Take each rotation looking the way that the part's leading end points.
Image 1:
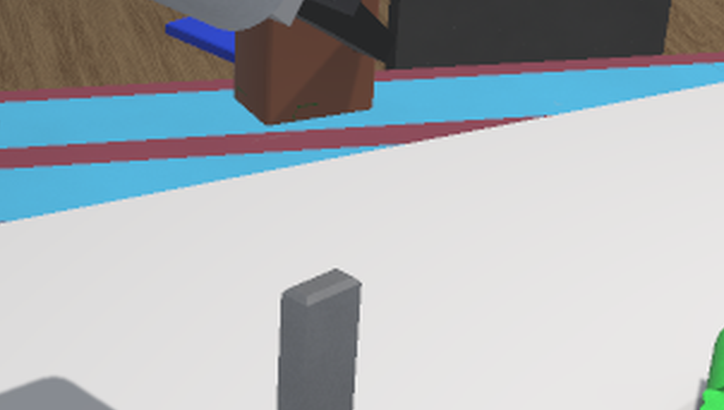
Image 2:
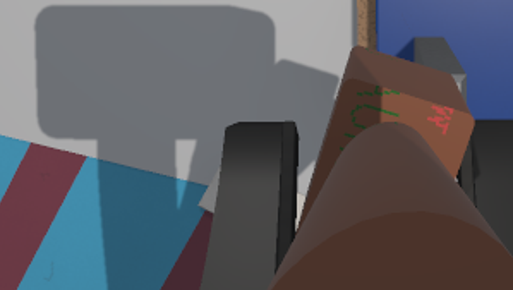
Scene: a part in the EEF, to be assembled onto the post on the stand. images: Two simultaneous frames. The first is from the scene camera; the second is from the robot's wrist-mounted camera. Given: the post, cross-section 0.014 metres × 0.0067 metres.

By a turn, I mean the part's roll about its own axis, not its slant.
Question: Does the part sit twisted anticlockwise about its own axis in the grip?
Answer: no
